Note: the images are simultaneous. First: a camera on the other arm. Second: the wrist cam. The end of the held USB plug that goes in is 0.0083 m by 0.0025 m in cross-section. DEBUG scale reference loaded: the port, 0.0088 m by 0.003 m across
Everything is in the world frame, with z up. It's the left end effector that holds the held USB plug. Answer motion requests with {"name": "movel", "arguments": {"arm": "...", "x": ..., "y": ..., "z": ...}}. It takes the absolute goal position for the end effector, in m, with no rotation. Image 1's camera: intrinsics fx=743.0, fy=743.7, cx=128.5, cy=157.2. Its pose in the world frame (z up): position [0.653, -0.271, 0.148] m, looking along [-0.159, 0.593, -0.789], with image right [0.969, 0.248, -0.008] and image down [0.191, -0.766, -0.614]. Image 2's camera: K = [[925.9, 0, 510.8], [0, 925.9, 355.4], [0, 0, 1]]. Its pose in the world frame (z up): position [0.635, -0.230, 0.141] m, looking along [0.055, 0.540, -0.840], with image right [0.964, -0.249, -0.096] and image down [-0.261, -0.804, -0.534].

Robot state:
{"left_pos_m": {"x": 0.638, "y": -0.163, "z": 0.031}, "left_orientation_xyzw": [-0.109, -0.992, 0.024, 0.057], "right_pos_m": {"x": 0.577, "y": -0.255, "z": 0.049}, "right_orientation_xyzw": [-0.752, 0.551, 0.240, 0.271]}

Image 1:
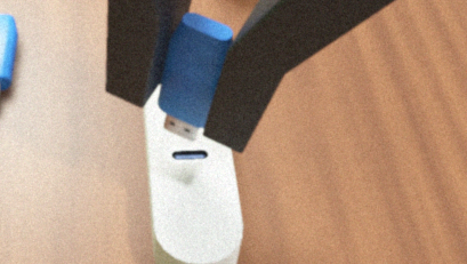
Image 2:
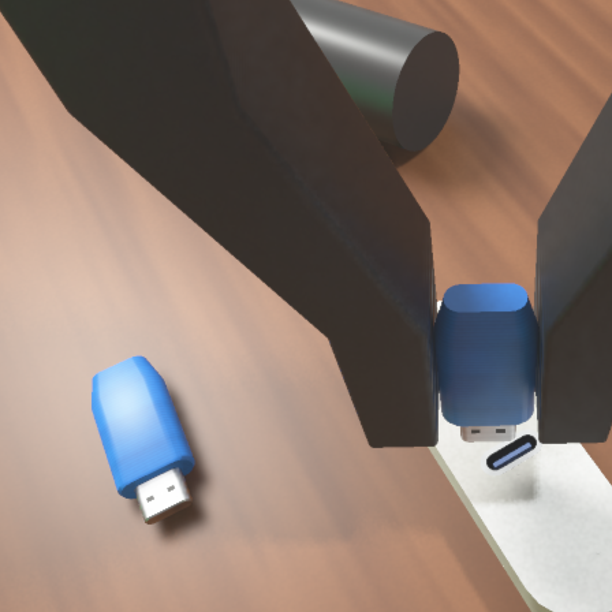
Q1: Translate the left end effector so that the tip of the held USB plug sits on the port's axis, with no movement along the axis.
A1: {"name": "movel", "arguments": {"arm": "left", "x": 0.641, "y": -0.163, "z": 0.031}}

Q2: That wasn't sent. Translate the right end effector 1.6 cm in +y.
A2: {"name": "movel", "arguments": {"arm": "right", "x": 0.577, "y": -0.239, "z": 0.049}}
